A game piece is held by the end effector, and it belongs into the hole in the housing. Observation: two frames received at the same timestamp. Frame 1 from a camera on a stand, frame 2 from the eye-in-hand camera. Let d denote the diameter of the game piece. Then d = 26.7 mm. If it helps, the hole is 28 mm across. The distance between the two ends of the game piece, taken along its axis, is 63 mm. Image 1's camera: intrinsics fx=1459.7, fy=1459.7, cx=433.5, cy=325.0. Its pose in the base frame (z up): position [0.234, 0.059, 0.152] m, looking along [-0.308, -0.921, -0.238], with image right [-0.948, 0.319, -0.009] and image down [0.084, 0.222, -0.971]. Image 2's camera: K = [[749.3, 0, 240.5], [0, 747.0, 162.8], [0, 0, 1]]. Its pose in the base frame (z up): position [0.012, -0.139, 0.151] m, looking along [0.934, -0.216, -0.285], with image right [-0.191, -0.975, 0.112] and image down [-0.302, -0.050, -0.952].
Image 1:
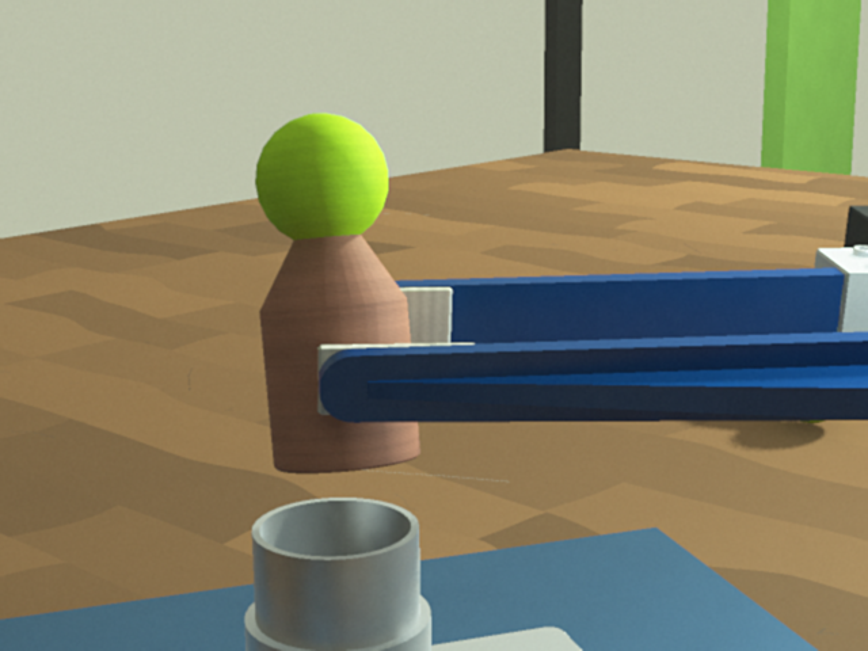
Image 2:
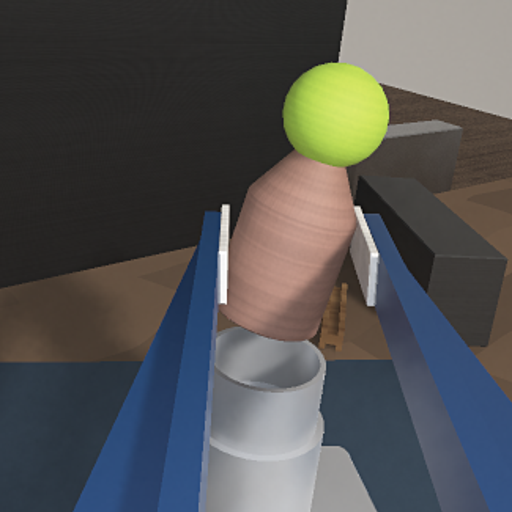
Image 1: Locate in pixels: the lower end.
[347, 461]
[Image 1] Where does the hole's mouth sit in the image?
[335, 527]
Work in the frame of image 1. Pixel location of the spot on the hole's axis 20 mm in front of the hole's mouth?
[332, 423]
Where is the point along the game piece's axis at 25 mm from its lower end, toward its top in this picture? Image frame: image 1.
[335, 325]
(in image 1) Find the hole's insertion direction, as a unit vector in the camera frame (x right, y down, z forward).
[0.01, 0.97, 0.24]
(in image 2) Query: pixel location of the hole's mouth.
[264, 356]
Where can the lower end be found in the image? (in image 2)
[264, 313]
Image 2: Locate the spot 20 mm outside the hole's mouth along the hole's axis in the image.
[274, 284]
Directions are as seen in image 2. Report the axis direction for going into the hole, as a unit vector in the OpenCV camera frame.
[-0.11, 0.95, 0.28]
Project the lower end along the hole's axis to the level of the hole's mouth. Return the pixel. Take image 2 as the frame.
[257, 360]
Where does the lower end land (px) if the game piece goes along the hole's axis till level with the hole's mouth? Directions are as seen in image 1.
[349, 529]
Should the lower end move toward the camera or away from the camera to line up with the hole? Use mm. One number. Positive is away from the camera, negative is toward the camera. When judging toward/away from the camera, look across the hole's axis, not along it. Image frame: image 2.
2.5
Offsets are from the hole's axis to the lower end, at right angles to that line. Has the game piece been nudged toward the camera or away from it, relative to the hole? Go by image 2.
Toward it
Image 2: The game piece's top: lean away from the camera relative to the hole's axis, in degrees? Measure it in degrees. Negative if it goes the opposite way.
4
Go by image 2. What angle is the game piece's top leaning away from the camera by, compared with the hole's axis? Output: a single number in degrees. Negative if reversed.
4
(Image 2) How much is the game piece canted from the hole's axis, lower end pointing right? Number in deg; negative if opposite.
-11
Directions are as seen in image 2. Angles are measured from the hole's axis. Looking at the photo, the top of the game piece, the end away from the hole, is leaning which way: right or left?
right
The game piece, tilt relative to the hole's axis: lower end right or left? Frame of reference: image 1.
Right
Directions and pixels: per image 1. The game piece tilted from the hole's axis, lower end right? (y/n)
Yes
